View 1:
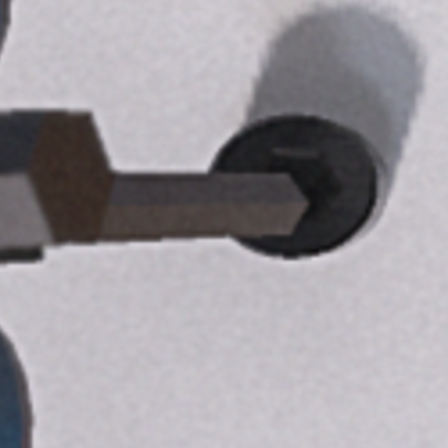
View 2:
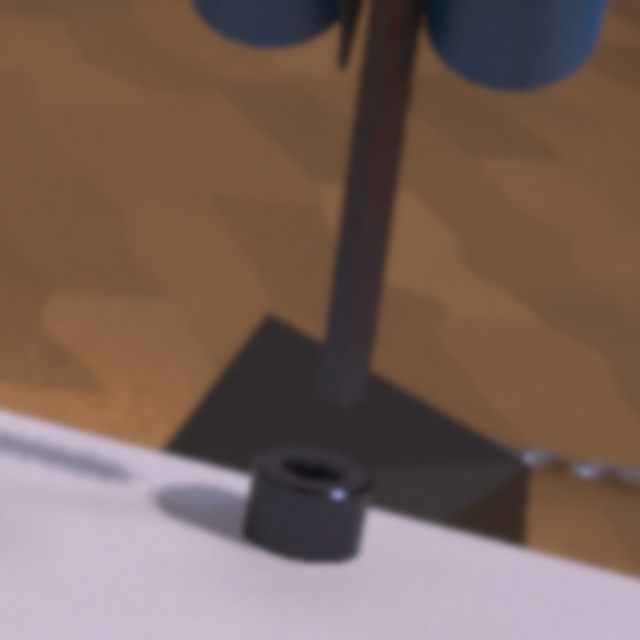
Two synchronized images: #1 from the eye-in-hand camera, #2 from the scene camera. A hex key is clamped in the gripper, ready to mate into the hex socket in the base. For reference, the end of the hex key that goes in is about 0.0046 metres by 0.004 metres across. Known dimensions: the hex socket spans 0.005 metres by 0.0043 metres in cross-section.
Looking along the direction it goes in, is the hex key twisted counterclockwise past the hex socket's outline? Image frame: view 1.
Yes.
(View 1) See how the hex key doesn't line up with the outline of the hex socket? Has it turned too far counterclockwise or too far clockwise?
counterclockwise
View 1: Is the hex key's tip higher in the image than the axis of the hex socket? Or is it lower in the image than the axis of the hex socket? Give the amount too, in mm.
1.3 mm lower
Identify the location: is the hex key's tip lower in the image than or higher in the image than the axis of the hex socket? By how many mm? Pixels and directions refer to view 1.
1.3 mm lower
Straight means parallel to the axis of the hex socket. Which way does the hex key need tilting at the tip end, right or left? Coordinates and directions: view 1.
Left
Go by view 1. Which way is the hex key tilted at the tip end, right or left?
Right
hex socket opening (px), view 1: [292, 186]
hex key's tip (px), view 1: [271, 204]
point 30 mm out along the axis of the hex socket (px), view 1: [197, 182]
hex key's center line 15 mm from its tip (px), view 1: [149, 207]
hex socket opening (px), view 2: [313, 469]
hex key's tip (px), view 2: [342, 392]
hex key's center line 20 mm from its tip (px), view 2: [371, 188]
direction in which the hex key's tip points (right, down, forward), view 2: [-0.03, 0.84, 0.55]
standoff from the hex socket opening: 7.4 mm
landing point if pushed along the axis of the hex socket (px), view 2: [328, 473]
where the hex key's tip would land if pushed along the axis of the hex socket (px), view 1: [290, 204]
